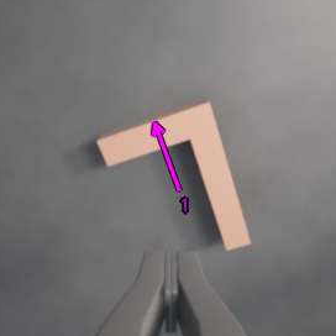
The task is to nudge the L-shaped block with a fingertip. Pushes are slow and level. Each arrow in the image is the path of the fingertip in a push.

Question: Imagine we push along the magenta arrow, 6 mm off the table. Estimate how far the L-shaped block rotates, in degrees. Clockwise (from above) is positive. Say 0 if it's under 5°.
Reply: 15
